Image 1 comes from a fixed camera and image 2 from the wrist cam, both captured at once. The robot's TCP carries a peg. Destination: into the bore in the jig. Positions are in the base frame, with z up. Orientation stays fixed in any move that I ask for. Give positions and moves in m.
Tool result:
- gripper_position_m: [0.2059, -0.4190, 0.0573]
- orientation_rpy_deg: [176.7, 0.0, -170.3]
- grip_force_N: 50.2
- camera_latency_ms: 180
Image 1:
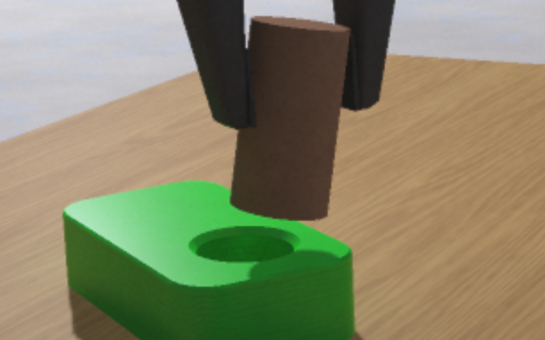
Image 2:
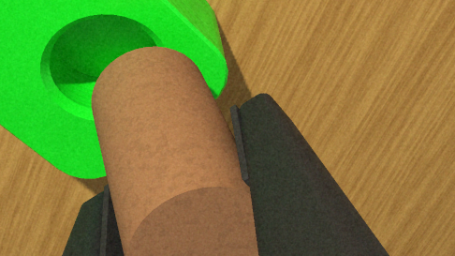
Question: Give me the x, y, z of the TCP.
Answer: [0.2059, -0.4190, 0.0573]
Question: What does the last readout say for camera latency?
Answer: 180 ms
